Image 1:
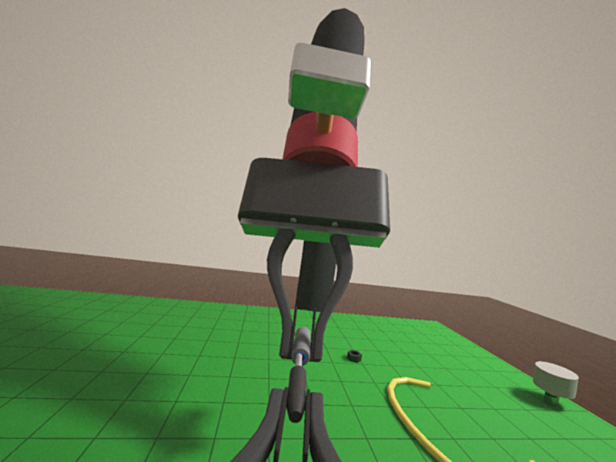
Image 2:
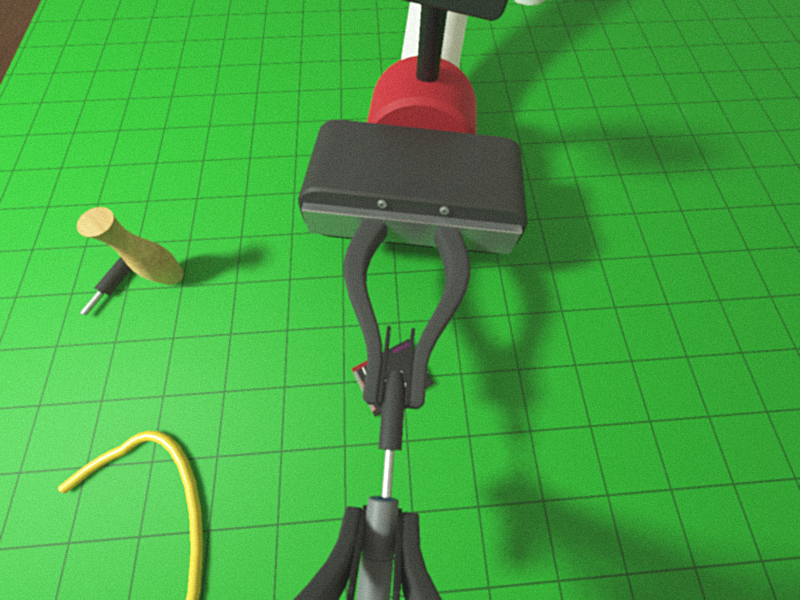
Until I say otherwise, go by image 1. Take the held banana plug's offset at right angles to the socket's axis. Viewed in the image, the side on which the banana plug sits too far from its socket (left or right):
Left
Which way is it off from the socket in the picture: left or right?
Left
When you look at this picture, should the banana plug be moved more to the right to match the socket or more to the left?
right
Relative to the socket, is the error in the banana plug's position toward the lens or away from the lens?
Toward the lens
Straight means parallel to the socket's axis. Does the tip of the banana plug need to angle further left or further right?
Further right
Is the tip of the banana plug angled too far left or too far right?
Too far left
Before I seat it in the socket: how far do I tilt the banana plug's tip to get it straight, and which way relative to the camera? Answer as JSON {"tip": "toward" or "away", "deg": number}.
{"tip": "away", "deg": 7}
